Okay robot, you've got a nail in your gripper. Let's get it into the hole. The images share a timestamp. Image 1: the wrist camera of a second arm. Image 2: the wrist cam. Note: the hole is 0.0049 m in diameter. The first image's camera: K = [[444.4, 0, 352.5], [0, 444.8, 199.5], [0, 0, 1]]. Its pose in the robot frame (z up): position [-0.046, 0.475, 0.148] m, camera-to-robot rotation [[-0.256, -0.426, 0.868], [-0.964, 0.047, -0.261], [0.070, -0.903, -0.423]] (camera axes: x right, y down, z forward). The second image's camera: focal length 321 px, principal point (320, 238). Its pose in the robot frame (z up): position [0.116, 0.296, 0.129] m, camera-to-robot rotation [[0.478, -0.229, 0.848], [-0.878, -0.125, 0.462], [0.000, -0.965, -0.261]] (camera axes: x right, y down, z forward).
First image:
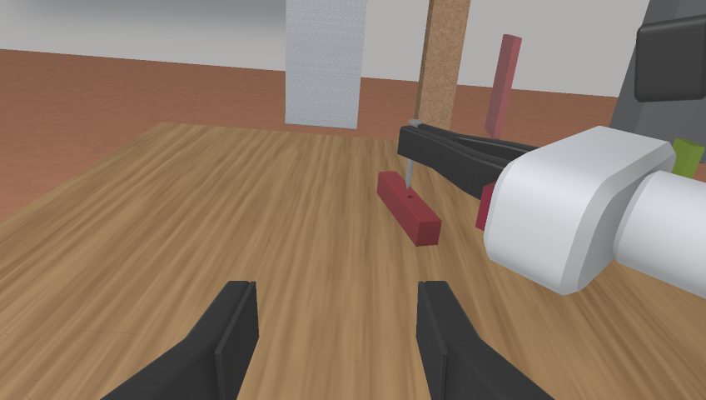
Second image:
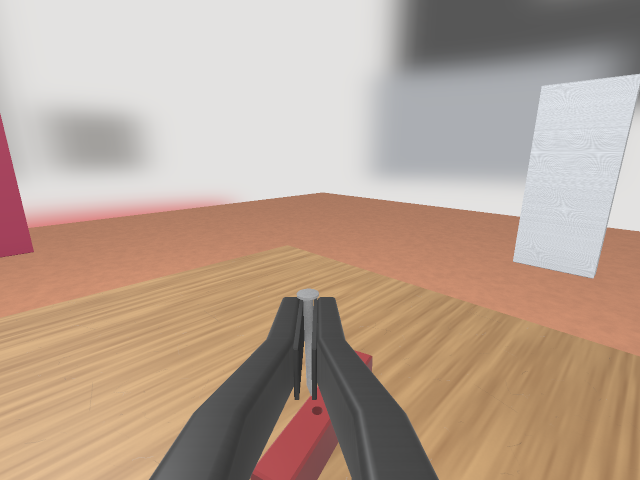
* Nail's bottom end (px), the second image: (311, 395)
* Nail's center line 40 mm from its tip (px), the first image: (413, 134)
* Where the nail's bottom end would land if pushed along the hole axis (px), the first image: (406, 196)
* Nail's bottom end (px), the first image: (407, 189)
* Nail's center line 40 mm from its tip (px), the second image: (308, 313)
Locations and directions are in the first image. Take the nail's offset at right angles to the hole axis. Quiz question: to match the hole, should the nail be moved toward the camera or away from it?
Away from it
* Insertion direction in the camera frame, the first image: [-0.07, 0.90, 0.42]
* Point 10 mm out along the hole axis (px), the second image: (317, 391)
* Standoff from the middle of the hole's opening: 6.0 mm
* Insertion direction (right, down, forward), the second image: [0.00, 0.97, 0.26]
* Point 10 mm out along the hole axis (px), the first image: (412, 184)
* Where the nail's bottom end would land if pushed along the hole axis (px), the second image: (311, 407)
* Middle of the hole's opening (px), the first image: (410, 196)
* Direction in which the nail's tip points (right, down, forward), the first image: [-0.05, 0.90, 0.44]
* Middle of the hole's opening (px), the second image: (317, 410)
